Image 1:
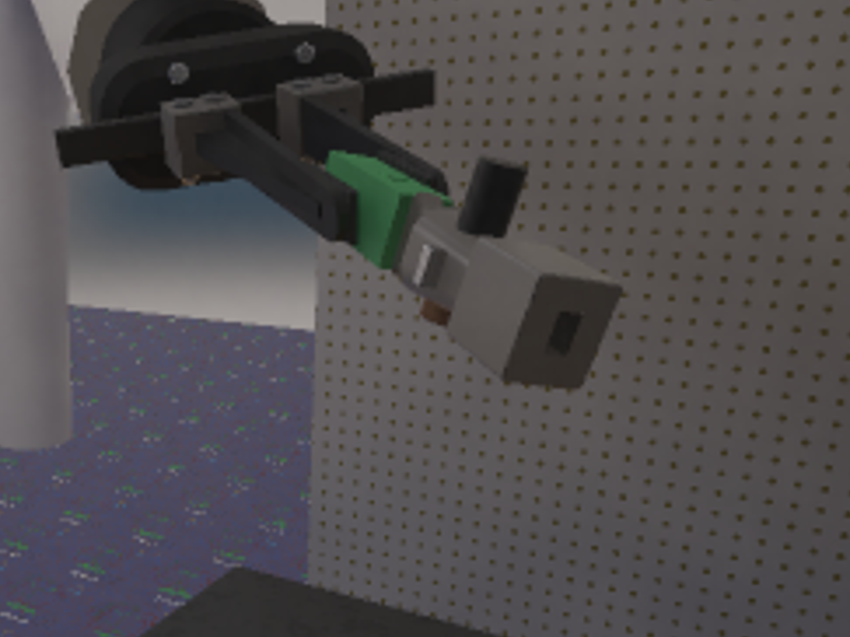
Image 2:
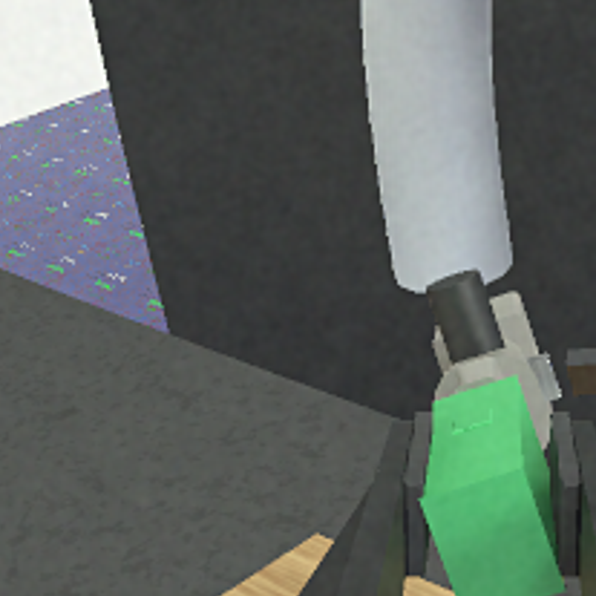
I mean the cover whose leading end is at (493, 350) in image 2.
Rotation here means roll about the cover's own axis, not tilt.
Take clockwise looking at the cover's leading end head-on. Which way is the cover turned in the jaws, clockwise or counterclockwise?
Clockwise
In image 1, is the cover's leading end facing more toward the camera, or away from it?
Toward
